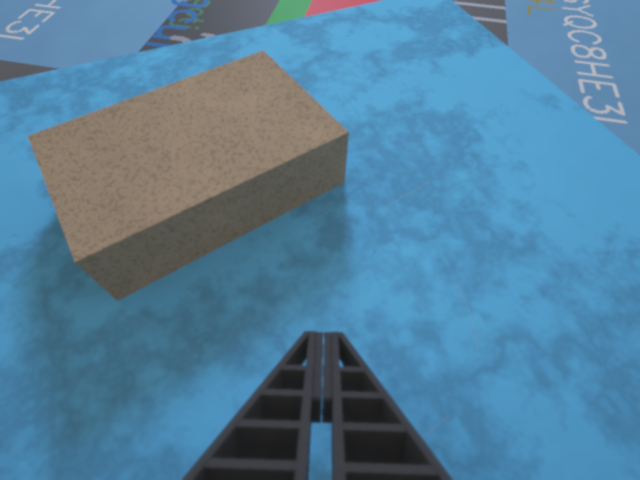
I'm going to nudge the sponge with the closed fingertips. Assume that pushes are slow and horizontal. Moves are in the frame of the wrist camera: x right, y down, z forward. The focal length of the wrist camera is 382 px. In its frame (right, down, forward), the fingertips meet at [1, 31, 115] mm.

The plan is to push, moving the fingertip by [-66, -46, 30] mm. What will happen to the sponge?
It slides, and turns clockwise by about 20° (seen from above).

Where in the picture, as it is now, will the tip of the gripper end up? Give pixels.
[147, 199]

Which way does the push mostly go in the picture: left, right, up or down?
left

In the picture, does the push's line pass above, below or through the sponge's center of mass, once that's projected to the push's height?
Below it
